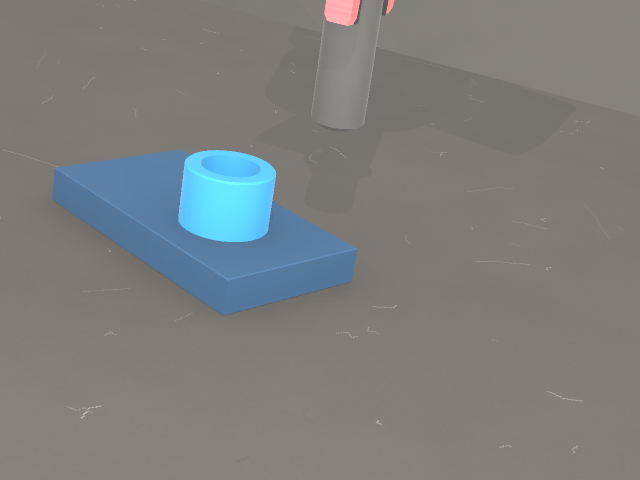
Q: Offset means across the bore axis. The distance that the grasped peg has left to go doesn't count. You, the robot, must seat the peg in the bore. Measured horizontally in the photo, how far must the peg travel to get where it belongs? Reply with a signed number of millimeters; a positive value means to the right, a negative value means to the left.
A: -21 mm
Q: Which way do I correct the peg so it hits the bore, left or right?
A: left
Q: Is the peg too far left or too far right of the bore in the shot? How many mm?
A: Right, 21 mm
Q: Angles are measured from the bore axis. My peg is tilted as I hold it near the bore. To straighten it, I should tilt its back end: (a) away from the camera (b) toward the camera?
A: a
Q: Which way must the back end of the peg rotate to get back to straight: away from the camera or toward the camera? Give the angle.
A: Away from the camera, 2.9°
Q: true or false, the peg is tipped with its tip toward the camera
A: false
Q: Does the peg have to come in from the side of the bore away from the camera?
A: Yes
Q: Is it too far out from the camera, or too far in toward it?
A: Too far out from the camera, 20 mm.
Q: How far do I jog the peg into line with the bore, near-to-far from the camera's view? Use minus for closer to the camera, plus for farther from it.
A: -20 mm
